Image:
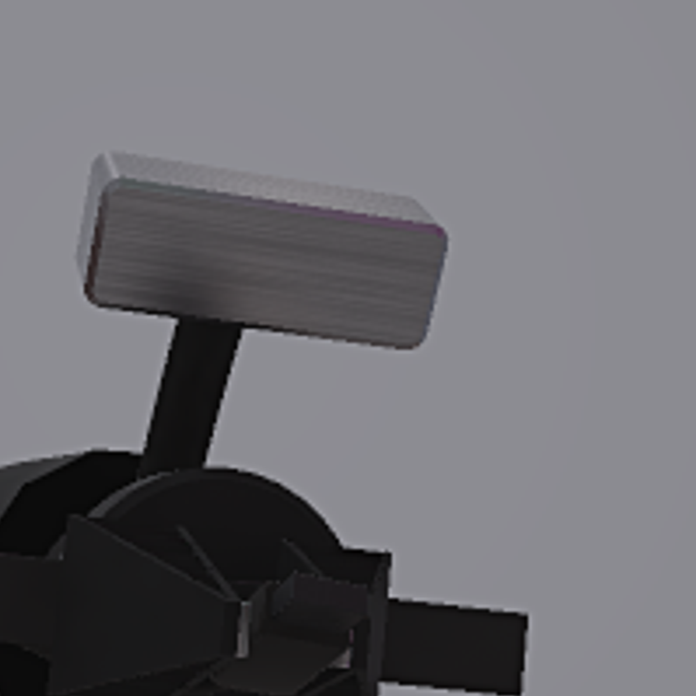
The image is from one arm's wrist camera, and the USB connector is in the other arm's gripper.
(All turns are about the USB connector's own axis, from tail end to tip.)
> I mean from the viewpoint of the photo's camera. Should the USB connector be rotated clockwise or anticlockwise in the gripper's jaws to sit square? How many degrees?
Anticlockwise, 5°
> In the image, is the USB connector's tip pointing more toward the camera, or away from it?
Toward
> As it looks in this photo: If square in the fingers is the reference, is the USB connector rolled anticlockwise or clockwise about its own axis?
Clockwise
